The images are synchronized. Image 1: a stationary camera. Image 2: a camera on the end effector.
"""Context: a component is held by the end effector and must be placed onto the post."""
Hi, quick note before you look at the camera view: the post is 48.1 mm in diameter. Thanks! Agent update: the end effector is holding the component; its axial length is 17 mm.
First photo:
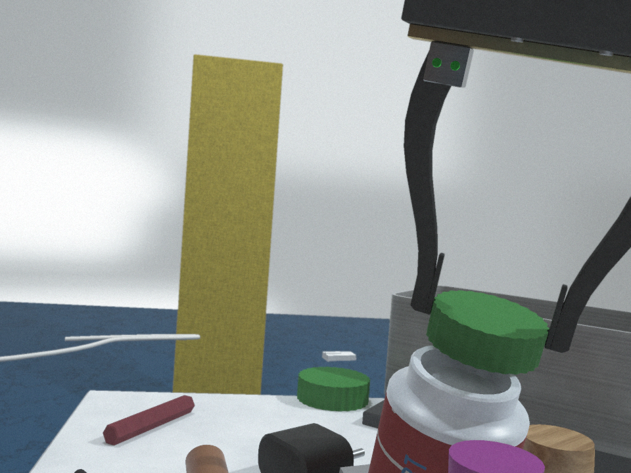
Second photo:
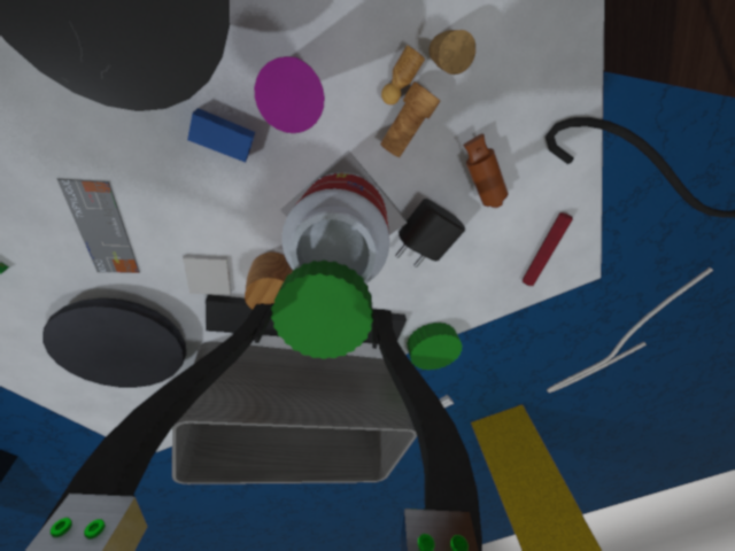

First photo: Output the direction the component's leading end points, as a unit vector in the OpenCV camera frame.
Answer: [-0.17, 0.95, 0.27]
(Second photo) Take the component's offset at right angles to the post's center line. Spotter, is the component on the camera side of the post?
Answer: No
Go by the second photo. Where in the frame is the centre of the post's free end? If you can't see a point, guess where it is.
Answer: (333, 254)
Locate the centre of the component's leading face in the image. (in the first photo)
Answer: (481, 345)
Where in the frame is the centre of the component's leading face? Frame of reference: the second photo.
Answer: (326, 302)
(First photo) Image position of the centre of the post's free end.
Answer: (465, 369)
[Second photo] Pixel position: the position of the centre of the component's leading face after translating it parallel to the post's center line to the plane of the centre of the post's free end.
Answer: (326, 301)
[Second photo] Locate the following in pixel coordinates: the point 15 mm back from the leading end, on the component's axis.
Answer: (322, 316)
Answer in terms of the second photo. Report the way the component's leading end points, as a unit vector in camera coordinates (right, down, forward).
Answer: [0.02, -0.44, 0.90]
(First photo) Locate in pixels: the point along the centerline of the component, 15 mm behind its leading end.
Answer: (489, 317)
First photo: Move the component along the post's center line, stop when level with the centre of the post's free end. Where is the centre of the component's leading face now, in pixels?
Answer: (481, 347)
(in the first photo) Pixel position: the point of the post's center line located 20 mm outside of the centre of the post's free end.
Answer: (476, 328)
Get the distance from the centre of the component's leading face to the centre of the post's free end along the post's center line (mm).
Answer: 0.9 mm
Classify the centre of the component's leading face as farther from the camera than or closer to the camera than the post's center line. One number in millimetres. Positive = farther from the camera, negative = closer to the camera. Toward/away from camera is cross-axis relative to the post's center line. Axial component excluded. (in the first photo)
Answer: 29.4
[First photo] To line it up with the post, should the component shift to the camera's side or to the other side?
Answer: the camera's side
